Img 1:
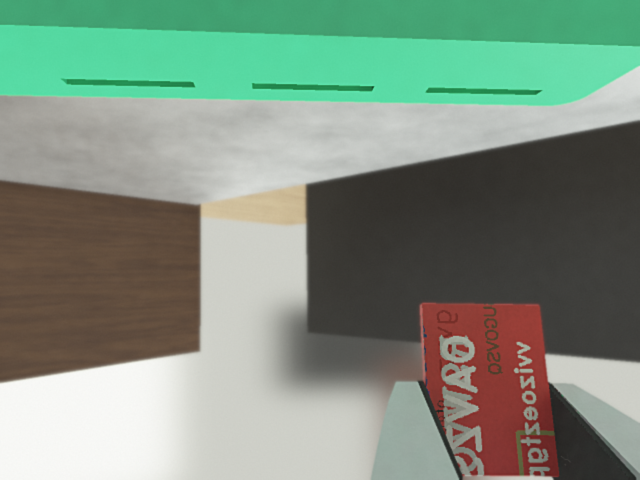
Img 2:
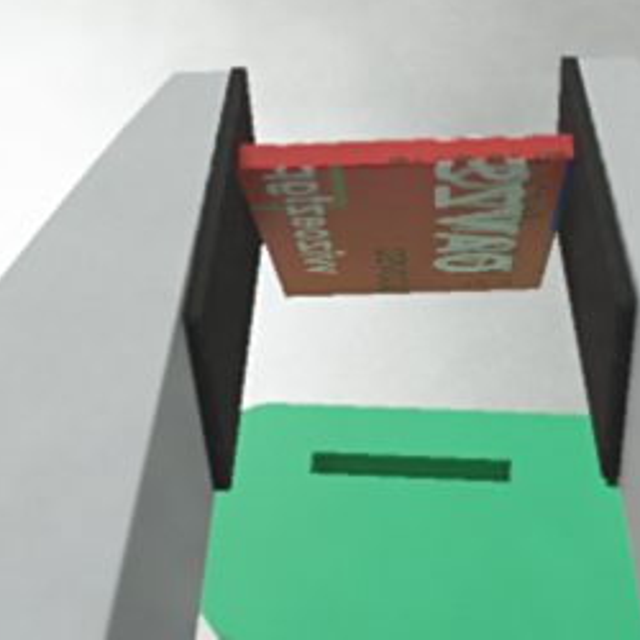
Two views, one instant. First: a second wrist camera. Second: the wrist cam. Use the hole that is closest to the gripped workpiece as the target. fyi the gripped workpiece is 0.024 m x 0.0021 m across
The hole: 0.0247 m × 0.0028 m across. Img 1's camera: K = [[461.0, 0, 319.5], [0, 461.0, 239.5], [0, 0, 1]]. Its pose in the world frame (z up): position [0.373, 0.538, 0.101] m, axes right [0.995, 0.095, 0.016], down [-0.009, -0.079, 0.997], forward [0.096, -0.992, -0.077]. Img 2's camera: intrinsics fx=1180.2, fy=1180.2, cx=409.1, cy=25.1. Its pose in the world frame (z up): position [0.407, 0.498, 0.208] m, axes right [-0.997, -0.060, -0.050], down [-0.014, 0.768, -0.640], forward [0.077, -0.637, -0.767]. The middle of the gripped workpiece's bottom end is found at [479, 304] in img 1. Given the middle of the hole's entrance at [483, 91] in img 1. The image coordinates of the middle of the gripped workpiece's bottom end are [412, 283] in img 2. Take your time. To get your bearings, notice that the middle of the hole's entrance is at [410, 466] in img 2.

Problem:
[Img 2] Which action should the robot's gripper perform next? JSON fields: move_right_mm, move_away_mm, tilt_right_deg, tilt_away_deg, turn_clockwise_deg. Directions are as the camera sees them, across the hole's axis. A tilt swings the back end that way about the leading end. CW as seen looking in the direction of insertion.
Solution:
{"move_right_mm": -2.5, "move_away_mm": -1.3, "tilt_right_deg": -1, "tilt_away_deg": 11, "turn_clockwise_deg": 5}
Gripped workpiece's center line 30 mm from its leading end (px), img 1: [491, 463]
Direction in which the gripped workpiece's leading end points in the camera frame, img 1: [0.01, -0.96, 0.27]
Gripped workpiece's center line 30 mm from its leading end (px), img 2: [406, 162]
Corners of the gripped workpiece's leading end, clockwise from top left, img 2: [285, 276], [538, 268], [539, 290], [285, 298]
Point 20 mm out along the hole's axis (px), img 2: [401, 402]
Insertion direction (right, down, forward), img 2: [0.05, 0.64, 0.77]
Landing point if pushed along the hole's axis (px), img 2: [429, 453]
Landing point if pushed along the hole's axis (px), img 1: [470, 94]
